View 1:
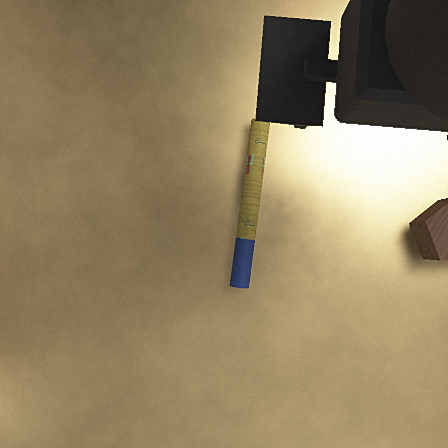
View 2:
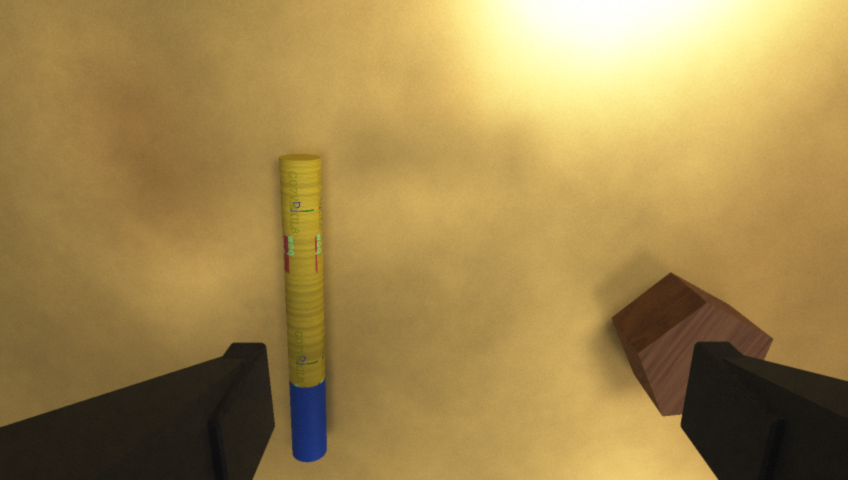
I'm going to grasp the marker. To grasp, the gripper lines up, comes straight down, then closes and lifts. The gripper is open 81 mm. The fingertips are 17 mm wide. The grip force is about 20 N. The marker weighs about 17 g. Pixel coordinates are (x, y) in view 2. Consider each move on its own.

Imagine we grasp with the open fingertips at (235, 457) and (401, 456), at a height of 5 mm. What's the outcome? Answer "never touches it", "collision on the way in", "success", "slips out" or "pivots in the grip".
success

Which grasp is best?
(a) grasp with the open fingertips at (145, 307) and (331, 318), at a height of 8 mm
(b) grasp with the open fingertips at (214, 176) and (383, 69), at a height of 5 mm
(a)

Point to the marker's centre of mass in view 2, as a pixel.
(305, 318)
